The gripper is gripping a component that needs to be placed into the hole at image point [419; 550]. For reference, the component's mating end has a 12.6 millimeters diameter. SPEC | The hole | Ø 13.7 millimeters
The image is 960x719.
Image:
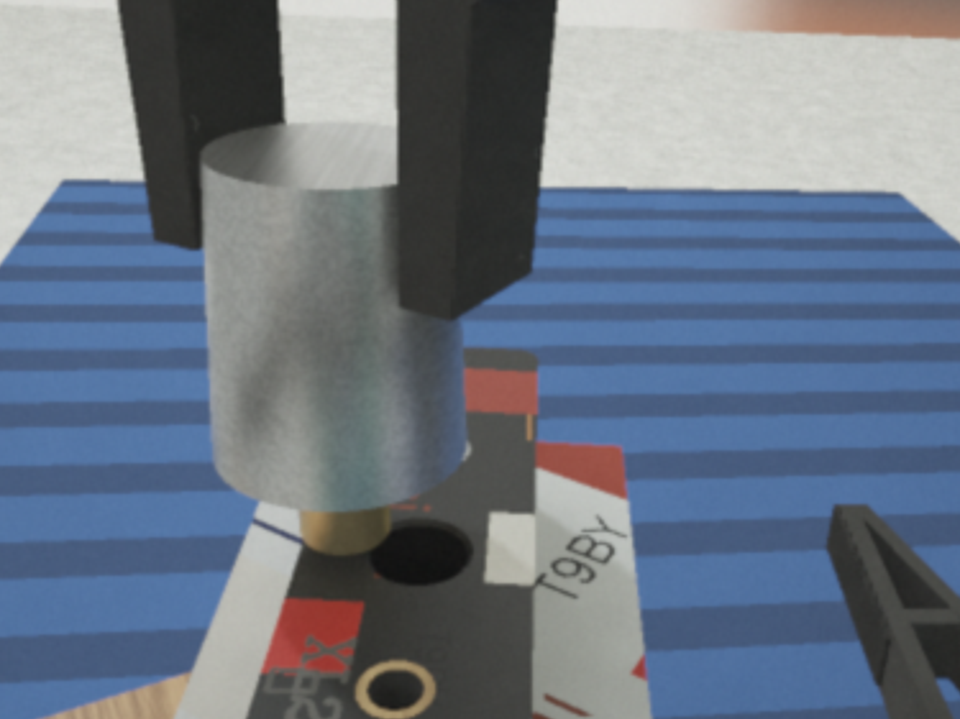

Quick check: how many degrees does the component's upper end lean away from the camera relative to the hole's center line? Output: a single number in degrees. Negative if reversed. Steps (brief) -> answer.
If it were straight, the component would be seen about 53° from end-on
It's seen about 56° from end-on
Its upper end leans 56 - 53 = 3° away from the camera, so its tip points toward the camera
Final answer: 3
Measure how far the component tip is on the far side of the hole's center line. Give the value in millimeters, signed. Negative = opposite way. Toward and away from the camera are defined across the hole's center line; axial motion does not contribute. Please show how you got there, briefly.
Tip at (345, 529), hole at (419, 550)
Gap along the axis ≈ 1.6 mm
Pushed straight in, it lands at (345, 539)
Its miss has a component of 13.8 px away from the camera
Scale that way ≈ 4.43 px/mm
Offset = 13.8 / 4.43 = 3.1 mm
Final answer: 3.1
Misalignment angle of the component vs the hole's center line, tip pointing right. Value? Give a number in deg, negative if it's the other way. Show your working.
Tip at (345, 529)
50 mm back along its center line: (332, 183)
If it were straight, that would be at (337, 189)
The difference has a component of 5.9 px left
At about 8.49 px/mm, that's 5.9 / 8.49 = 0.7 mm
Its upper end leans asin(0.7 / 50) = 1° that way, so its tip points right
Final answer: 1
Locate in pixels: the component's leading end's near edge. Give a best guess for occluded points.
(344, 555)
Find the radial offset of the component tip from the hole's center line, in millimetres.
10.6 mm
